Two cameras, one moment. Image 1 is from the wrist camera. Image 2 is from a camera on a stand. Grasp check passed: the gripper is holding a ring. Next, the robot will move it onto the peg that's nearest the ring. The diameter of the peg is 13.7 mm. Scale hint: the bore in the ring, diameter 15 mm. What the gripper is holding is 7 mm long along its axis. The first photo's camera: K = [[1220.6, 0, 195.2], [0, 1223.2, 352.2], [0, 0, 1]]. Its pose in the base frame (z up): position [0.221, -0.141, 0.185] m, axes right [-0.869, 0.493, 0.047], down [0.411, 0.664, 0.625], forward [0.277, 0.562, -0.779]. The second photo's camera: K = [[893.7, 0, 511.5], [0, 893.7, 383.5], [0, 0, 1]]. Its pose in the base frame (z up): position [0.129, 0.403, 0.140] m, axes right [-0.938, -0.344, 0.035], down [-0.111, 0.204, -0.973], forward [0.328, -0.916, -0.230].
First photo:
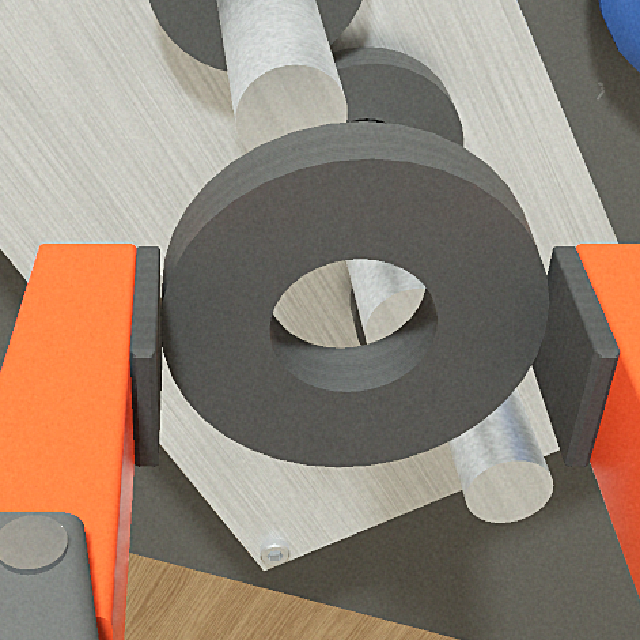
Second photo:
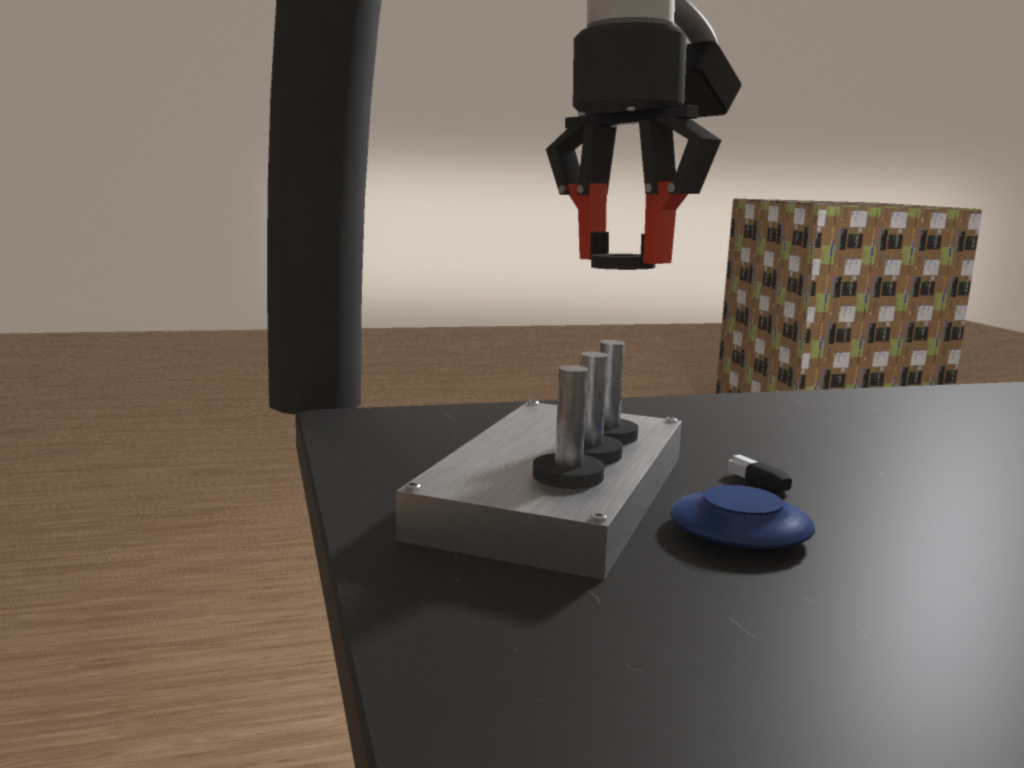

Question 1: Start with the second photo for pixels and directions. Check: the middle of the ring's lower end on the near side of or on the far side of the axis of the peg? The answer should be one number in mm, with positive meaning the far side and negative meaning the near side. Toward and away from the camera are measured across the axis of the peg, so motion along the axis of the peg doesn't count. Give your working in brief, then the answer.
The second photo: leading end at [622, 267], peg at [612, 342]
The first photo: leading end at [346, 285], peg at [291, 117]
Let g be the gap along the axis, d the offset away from the second photo's camera, and s the offset to the right in the second photo
s ≈ 3.1 mm
In the second photo it looks 40.6 mm out along the axis: 0.98 g + 0.18 d = 40.6
In the first photo it looks 16.3 mm out along the axis: 0.48 g - 0.77 d - 0.42 s = 16.3
Solving: g = 40.9 mm, d = 2.7 mm
So: +2.7
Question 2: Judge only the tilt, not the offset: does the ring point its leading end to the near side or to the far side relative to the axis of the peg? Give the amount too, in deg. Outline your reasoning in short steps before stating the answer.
If it were straight, the ring would be seen about 84° from end-on
It's seen about 86° from end-on
Its tail end leans 86 - 84 = 2° to the far side, so its leading end points to the near side
So: near side, 2°
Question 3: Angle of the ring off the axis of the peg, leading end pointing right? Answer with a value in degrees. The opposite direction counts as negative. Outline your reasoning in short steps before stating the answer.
Leading end at [622, 267]
10 mm back along its center line: [623, 248]
If it were straight, that would be at [624, 249]
The difference has a component of 0.7 px left
At about 1.87 px/mm, that's 0.7 / 1.87 = 0.4 mm
Its tail end leans asin(0.4 / 10) = 2° that way, so its leading end points right
So: +2
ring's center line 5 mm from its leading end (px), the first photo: [351, 317]
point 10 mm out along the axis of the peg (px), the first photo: [300, 158]
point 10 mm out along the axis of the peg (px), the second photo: [613, 324]
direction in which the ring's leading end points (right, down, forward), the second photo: [0.00, 0.98, 0.20]
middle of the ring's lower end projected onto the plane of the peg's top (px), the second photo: [618, 341]
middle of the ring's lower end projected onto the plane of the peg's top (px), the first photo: [297, 87]
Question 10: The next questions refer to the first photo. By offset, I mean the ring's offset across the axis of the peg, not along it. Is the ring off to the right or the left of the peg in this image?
The right
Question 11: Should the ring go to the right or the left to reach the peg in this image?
The left
